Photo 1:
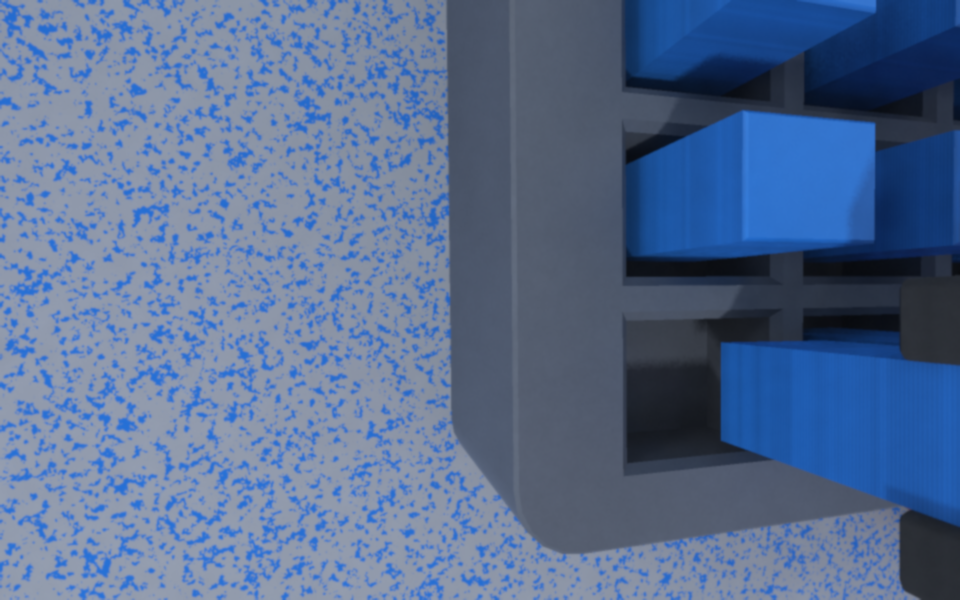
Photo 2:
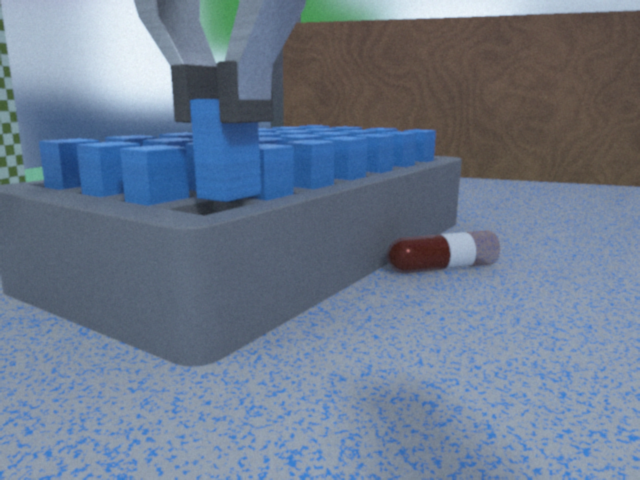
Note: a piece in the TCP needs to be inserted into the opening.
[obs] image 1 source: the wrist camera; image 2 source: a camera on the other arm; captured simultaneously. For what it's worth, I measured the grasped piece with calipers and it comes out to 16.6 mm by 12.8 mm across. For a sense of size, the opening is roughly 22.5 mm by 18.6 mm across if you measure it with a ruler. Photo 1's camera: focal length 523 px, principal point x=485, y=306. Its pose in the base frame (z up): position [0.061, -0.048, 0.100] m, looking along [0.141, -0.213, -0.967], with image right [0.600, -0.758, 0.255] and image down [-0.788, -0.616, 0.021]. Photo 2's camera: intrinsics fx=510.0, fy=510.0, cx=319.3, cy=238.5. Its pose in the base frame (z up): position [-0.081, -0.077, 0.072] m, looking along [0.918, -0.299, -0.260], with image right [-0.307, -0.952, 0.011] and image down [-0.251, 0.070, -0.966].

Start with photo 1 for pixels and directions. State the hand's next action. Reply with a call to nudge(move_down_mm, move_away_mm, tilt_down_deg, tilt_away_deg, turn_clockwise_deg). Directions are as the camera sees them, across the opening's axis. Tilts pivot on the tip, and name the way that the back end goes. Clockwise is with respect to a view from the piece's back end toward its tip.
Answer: nudge(2.1, -9.0, 1, 1, -1)
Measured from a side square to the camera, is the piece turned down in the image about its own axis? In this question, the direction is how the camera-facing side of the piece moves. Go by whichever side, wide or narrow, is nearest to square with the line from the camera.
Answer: Yes
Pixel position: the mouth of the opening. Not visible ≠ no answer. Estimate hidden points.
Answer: x=706, y=389
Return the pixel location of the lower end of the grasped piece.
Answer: x=771, y=388
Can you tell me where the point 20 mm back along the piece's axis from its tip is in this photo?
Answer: x=929, y=419
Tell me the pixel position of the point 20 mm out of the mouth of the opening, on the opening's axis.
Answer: x=844, y=424
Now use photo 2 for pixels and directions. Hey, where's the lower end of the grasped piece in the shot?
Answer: x=229, y=196
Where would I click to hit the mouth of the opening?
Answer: x=209, y=204
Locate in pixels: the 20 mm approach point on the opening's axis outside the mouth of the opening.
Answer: x=206, y=140
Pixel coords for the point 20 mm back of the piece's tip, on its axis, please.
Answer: x=226, y=134
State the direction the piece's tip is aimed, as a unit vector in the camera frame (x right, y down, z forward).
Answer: [0.01, 0.97, 0.25]
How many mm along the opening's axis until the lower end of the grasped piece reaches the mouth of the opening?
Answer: 1.3 mm
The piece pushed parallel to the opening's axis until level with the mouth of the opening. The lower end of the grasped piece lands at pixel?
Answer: x=229, y=200
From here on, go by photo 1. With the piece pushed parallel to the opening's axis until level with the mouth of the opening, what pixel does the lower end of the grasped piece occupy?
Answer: x=764, y=387
